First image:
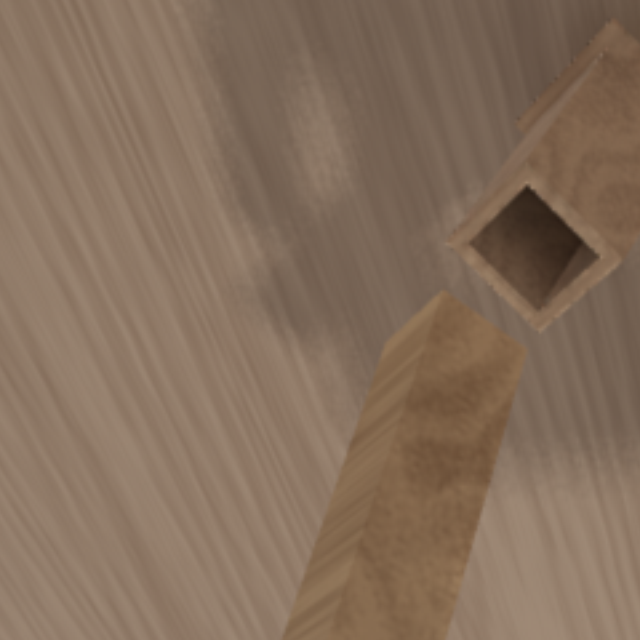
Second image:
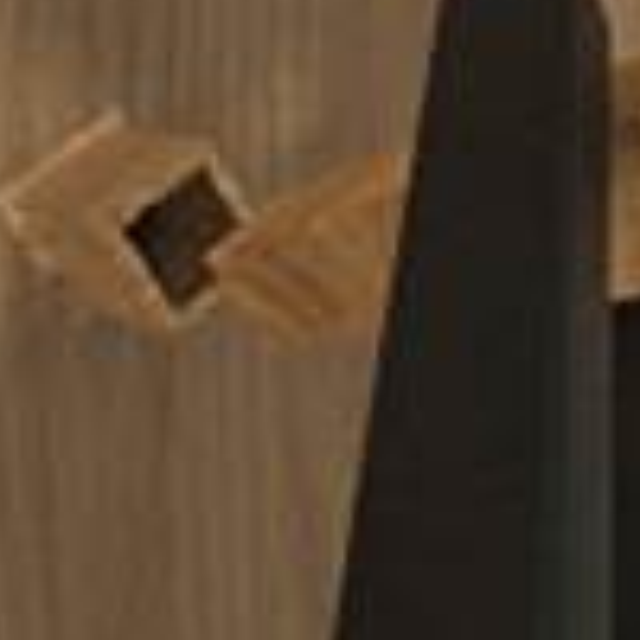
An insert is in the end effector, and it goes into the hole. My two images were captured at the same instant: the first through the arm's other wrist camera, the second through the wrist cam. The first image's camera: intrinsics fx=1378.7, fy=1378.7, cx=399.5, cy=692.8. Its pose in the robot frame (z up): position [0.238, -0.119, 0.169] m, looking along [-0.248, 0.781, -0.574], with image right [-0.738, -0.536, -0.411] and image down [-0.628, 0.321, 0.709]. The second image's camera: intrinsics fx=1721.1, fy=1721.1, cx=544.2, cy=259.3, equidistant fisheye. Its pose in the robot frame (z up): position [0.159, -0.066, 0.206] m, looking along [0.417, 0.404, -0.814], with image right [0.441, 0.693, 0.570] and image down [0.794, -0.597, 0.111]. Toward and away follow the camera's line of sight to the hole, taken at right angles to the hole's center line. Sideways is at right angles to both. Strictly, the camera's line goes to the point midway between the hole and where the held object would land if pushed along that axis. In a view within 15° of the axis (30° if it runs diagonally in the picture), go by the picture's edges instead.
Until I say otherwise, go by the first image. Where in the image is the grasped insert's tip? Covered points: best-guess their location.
(457, 340)
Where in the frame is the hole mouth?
(531, 252)
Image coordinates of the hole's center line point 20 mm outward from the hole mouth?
(466, 347)
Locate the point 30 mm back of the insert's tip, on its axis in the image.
(388, 558)
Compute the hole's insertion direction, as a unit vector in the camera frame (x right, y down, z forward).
[0.41, -0.71, 0.57]
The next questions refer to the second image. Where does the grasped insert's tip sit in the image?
(277, 269)
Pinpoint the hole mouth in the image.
(191, 240)
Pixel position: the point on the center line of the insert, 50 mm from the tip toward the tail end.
(505, 208)
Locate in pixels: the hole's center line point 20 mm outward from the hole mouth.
(269, 261)
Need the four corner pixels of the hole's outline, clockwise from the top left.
(122, 229), (205, 165), (258, 251), (178, 315)
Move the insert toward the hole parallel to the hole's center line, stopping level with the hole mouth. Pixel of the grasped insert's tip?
(199, 248)
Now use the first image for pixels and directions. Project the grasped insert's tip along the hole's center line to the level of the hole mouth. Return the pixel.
(522, 246)
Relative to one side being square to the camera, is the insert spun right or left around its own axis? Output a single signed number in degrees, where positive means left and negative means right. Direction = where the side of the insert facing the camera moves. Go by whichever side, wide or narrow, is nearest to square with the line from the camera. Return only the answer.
-23.1
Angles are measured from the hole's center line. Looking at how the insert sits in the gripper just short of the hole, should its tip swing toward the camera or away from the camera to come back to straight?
Its tip should swing 4.4° away from the camera.
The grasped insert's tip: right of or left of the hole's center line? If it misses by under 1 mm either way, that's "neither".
left
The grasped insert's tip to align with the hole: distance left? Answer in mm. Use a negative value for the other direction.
-1
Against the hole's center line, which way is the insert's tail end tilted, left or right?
right
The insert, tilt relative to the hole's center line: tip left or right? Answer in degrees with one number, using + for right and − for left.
-12.7
